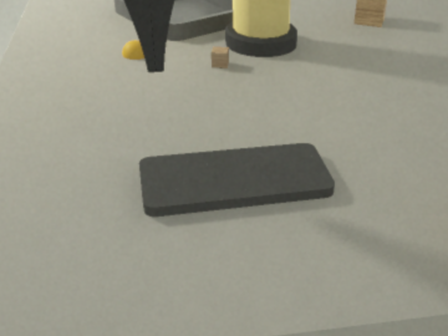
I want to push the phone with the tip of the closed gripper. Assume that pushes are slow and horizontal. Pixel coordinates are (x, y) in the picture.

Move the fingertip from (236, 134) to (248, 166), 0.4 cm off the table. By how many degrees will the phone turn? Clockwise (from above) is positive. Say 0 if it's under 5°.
7
